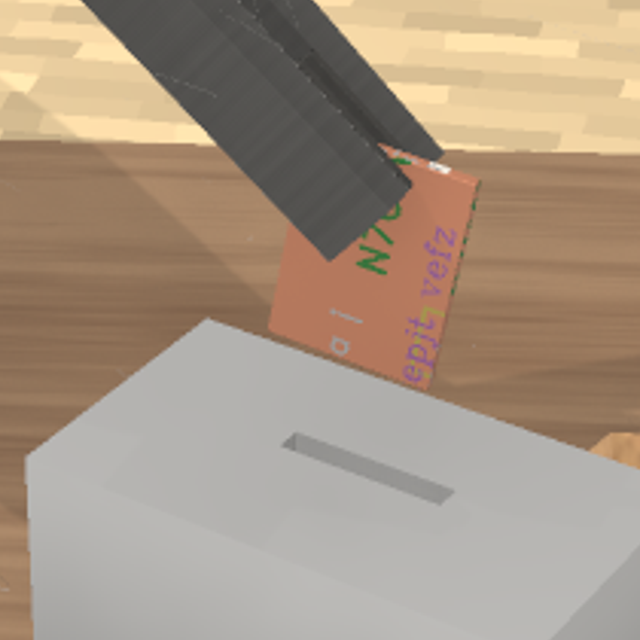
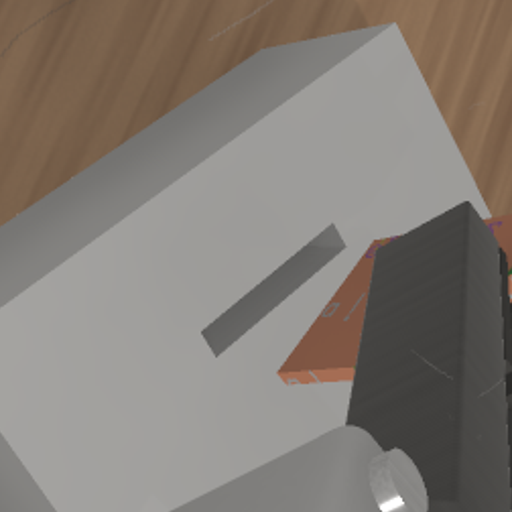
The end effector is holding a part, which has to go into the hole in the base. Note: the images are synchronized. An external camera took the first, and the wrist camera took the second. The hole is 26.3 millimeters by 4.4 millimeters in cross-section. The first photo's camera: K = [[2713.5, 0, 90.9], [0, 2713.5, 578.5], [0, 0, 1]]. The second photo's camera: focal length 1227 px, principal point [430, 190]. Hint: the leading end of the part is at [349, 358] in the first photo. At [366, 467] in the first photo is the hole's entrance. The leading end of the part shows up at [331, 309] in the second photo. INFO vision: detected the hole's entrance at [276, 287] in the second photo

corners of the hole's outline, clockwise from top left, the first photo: [279, 445], [296, 431], [456, 490], [440, 505]
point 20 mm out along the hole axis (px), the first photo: [372, 346]
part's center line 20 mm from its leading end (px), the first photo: [376, 231]
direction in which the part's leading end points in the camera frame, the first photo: [-0.13, 0.79, 0.60]
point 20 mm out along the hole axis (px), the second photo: [362, 293]
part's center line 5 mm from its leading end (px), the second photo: [356, 306]
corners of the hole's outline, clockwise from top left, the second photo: [200, 332], [333, 222], [346, 247], [216, 357]
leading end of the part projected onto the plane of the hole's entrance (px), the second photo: [260, 303]
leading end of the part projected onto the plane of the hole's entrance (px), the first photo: [345, 460]
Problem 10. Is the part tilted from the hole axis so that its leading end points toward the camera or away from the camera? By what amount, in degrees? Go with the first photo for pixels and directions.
0°
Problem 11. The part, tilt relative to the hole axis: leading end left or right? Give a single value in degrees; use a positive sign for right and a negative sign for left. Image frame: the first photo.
-9
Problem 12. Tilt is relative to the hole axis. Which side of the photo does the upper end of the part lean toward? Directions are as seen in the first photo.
The right.
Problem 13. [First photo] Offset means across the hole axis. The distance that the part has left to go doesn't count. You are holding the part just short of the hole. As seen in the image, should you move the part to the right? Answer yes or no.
Yes
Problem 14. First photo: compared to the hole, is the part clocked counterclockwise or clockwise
counterclockwise
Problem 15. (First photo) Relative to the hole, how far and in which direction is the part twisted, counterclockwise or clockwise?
It's twisted 9° counterclockwise.
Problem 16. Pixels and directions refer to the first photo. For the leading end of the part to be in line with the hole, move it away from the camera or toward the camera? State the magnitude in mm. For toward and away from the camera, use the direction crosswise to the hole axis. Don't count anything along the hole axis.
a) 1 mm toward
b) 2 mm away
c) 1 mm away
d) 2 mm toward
d
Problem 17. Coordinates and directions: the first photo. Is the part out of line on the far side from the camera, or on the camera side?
On the far side from the camera, 2 mm.
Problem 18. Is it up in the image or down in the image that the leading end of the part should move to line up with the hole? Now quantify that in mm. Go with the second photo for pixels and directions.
up, 2 mm
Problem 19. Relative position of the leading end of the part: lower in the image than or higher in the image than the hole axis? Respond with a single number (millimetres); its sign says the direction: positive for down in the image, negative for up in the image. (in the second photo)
2
